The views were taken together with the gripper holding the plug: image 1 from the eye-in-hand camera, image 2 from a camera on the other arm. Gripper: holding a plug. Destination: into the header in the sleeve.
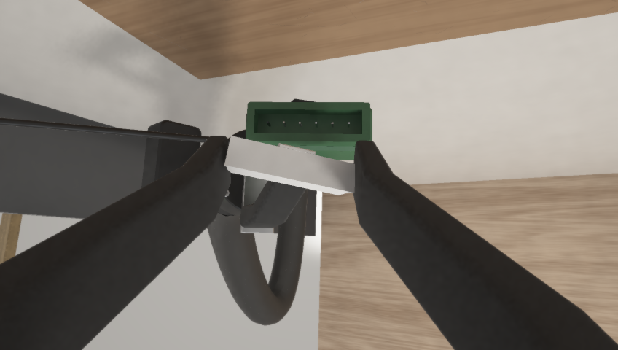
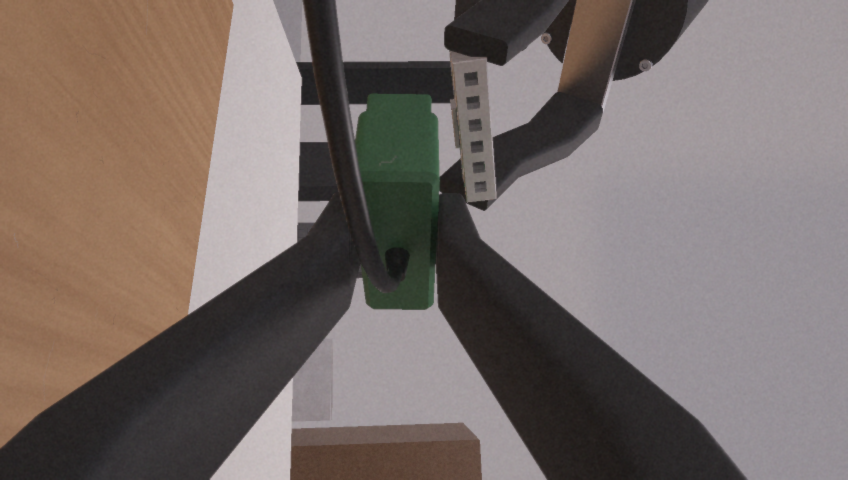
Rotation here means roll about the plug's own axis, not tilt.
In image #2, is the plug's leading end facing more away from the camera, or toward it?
Toward

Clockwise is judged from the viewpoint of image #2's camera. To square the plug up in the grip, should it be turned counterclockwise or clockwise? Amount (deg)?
Clockwise, 9°
